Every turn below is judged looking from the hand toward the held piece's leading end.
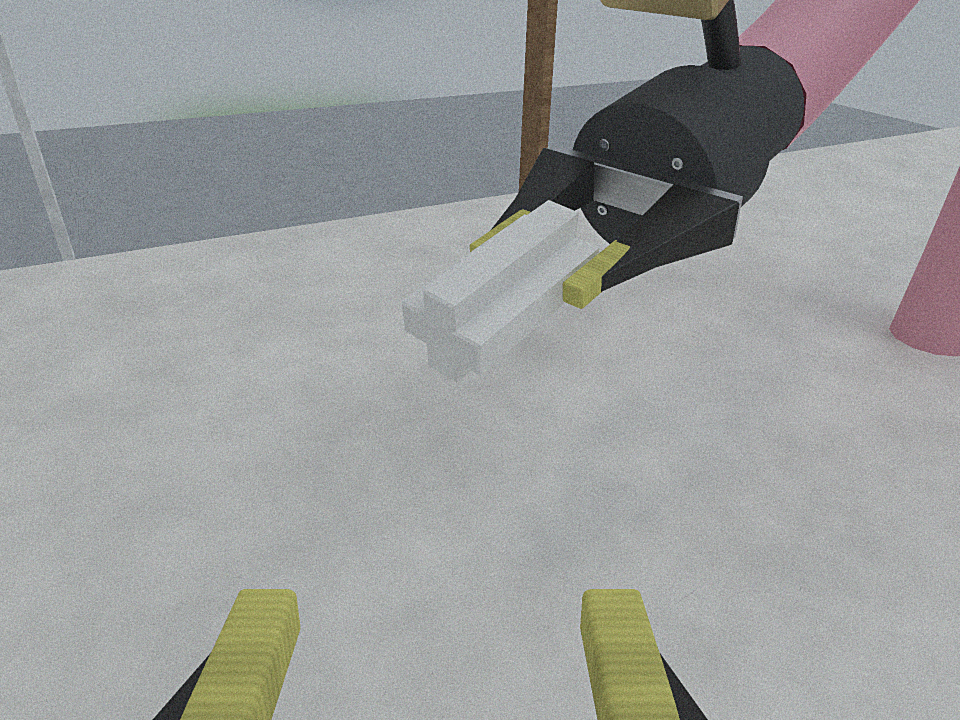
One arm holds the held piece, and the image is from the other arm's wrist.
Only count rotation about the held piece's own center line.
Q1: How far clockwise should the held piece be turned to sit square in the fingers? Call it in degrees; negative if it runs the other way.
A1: 6
